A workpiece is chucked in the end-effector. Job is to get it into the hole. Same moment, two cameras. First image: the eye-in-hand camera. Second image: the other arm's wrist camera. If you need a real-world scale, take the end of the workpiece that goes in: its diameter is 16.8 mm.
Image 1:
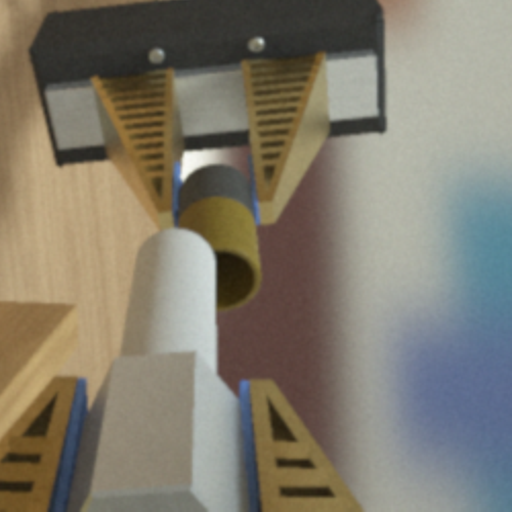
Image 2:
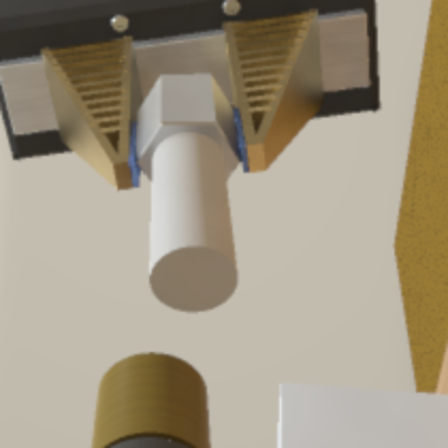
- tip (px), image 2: (193, 280)
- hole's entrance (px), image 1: (218, 280)
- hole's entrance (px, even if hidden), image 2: (152, 394)
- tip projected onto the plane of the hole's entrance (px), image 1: (176, 226)
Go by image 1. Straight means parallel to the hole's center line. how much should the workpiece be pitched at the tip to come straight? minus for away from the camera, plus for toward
+8°
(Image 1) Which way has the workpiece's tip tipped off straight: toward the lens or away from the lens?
Away from the lens, by 8°.
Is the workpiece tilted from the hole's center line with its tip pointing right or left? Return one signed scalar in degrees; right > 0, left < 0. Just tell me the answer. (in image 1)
+1
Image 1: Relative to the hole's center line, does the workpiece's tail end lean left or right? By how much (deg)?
1 deg left
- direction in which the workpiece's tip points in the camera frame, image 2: [0.00, 0.51, -0.86]
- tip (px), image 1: (175, 263)
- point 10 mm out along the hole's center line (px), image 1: (219, 312)
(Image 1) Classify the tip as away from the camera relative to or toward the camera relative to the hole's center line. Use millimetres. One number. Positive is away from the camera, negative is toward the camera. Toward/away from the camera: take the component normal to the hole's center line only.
-15.4
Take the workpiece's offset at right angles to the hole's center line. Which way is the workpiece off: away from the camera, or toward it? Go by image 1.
toward
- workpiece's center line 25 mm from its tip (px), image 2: (190, 199)
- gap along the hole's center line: 12.0 mm
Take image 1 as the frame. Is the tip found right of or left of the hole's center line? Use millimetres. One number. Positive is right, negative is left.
-9.7
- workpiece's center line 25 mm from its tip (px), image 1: (168, 346)
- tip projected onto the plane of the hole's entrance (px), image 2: (195, 321)
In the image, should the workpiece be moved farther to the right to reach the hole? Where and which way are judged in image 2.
No
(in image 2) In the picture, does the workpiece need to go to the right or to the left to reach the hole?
It needs to go to the left.
